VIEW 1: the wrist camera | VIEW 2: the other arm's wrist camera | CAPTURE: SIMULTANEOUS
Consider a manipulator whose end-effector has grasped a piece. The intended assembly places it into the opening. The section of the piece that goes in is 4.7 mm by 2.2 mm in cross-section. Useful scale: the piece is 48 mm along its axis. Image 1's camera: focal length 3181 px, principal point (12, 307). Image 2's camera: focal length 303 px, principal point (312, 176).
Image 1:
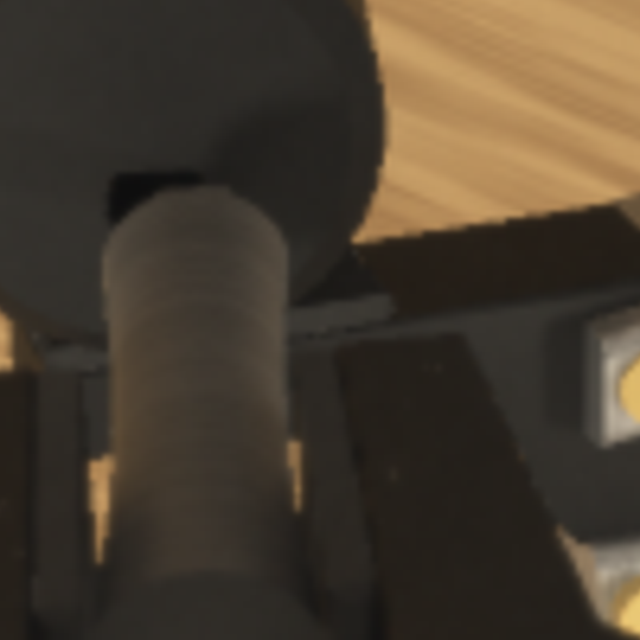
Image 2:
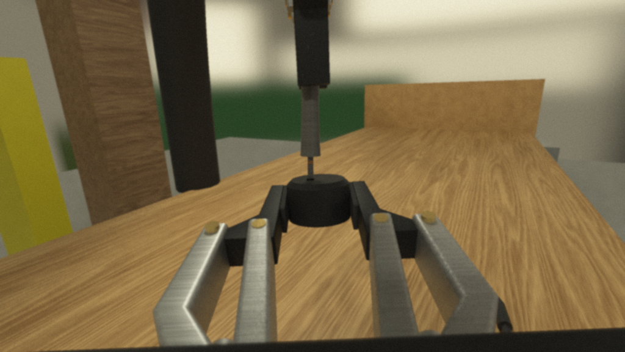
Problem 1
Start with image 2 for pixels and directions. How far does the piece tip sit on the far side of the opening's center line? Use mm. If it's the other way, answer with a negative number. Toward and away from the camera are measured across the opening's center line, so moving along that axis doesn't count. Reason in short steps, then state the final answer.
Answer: Image 2: tip at (310, 177), opening at (310, 179)
Image 1: tip at (193, 203), opening at (157, 199)
Let g be the gap along the axis, d the offset away from image 2's camera, and s the offset to the right in image 2
s ≈ 0.1 mm
In image 2 it looks 0.8 mm out along the axis: 0.98 g + 0.19 d = 0.8
In image 1 it looks 1.8 mm across the axis (right is positive): -1.0 d - 0.05 s = 1.8
Solving: g = 1.2 mm, d = -1.8 mm
So: -1.8

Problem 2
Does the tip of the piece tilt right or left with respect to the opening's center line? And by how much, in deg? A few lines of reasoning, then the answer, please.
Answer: Tip at (310, 177)
30 mm back along its center line: (310, 98)
If it were straight, that would be at (306, 98)
The difference has a component of 3.9 px right
At about 2.66 px/mm, that's 3.9 / 2.66 = 1.5 mm
Its tail end leans asin(1.5 / 30) = 3° that way, so its tip points left
So: Left, 3 deg

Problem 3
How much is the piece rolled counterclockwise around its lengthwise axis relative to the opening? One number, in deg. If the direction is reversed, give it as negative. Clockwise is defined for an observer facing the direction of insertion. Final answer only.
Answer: 1

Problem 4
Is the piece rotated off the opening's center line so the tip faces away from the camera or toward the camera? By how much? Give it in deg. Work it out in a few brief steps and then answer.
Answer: If it were straight, the piece would be seen about 79° from end-on
It's seen about 80° from end-on
Its tail end leans 80 - 79 = 1° away from the camera, so its tip points toward the camera
So: Toward, 1 deg
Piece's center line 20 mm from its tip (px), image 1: (198, 361)
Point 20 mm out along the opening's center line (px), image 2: (307, 128)
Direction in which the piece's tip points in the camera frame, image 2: [0.00, 0.98, 0.17]
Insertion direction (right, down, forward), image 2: [0.05, 0.98, 0.18]
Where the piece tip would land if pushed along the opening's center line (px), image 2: (310, 180)
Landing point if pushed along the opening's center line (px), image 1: (192, 194)
